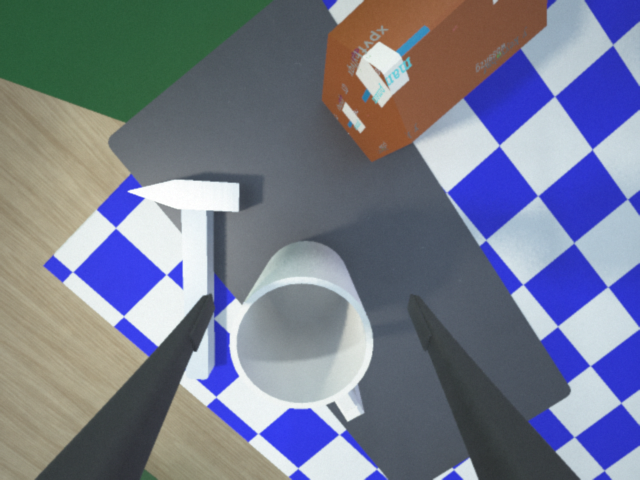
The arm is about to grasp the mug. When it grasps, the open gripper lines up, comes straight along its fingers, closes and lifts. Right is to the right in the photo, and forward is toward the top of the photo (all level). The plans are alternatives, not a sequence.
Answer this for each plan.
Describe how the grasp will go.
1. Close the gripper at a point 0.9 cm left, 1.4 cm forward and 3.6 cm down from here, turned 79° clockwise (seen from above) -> It's held firmly, and lifts cleanly.
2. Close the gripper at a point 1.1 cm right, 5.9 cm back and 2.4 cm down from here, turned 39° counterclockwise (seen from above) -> It's held firmly, and lifts cleanly.
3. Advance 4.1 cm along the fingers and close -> It slips out as the fingers close.
